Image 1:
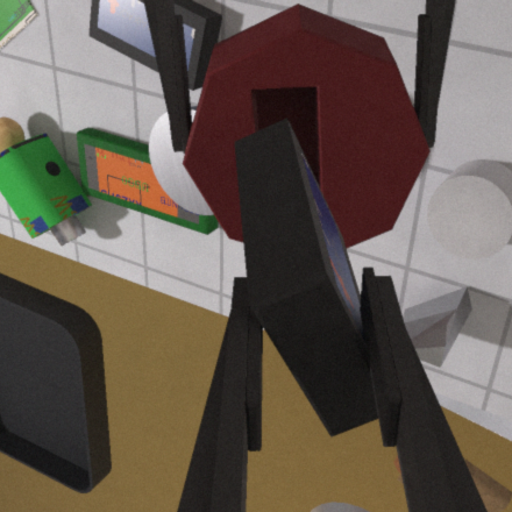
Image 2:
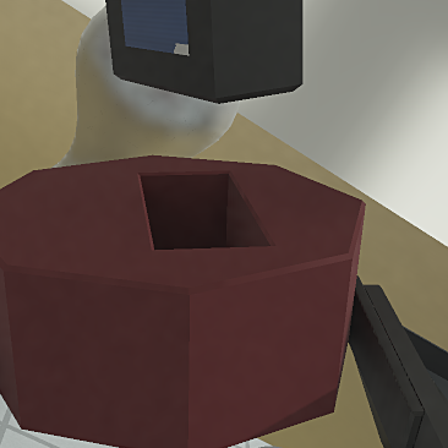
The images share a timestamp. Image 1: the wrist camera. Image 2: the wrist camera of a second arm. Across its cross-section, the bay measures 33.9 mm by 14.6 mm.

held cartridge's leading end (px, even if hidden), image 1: [291, 190]
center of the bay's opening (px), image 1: [288, 160]
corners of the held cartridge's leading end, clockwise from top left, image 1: [239, 141], [284, 121], [337, 233], [296, 250]
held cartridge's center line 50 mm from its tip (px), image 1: [322, 334]
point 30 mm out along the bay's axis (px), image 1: [292, 221]
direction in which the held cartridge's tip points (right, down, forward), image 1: [-0.16, -0.60, 0.79]
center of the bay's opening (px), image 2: [197, 204]
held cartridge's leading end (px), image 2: [198, 84]
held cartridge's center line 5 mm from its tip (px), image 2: [195, 45]
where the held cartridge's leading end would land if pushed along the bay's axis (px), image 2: [196, 204]
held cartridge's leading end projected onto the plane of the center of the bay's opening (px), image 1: [289, 159]
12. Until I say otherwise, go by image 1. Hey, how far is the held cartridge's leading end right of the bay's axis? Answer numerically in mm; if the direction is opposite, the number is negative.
0
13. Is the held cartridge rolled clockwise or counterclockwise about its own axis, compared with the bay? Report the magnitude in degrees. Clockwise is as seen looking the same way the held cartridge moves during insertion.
counterclockwise, 21 degrees
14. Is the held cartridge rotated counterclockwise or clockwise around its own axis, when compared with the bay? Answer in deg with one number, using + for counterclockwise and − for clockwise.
21
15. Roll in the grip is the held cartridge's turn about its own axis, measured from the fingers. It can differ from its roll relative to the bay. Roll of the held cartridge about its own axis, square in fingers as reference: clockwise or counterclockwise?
counterclockwise
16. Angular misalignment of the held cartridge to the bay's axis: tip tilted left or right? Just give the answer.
left
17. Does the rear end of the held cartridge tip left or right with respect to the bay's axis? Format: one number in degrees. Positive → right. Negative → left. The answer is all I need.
4
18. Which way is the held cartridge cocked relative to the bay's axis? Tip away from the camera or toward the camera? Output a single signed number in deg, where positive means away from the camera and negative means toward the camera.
-1
